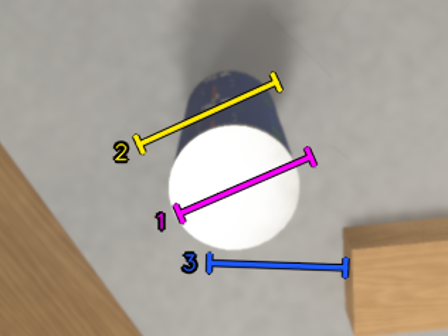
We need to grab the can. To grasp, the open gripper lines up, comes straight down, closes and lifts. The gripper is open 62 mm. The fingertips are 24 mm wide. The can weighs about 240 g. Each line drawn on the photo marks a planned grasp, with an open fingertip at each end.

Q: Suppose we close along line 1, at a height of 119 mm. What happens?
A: It's held firmly, and lifts cleanly.
